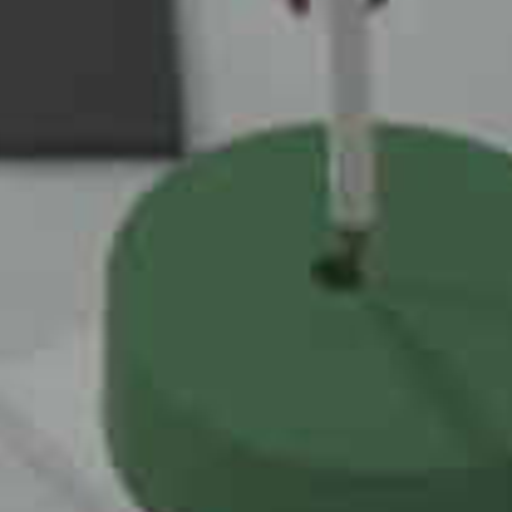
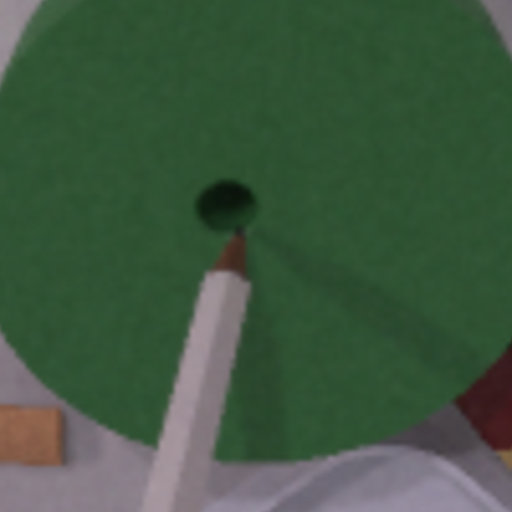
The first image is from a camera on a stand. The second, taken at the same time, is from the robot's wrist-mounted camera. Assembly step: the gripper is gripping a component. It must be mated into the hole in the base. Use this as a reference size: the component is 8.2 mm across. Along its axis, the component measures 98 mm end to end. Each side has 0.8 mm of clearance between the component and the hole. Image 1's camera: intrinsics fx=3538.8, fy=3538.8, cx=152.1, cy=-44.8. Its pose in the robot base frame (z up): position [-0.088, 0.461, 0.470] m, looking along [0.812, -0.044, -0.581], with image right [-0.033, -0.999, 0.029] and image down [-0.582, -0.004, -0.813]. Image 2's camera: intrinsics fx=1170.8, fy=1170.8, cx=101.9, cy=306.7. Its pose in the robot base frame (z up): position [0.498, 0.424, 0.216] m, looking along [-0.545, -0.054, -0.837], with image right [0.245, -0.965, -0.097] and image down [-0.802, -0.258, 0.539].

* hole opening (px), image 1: (339, 270)
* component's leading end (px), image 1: (355, 271)
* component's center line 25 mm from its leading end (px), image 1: (352, 183)
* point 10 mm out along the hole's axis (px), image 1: (342, 229)
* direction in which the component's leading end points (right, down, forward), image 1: [0.07, 0.70, 0.71]
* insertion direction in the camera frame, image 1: [-0.03, 0.81, 0.58]
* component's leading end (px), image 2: (241, 226)
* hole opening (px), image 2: (227, 210)
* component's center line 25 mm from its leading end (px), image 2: (217, 324)
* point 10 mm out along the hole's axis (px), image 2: (227, 239)
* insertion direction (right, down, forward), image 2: [0.10, -0.54, 0.84]
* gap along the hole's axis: 1.2 mm
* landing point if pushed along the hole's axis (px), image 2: (241, 222)
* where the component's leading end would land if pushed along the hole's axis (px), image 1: (355, 276)
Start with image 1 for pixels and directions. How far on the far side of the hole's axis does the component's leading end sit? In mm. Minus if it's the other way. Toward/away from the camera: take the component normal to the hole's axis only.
-1.2
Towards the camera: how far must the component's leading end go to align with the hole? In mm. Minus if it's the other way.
-1.2
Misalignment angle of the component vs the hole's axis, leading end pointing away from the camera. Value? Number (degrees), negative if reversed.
11
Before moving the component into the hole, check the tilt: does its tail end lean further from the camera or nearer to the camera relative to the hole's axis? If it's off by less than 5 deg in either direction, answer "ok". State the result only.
nearer
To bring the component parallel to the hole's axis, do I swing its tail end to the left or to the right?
right
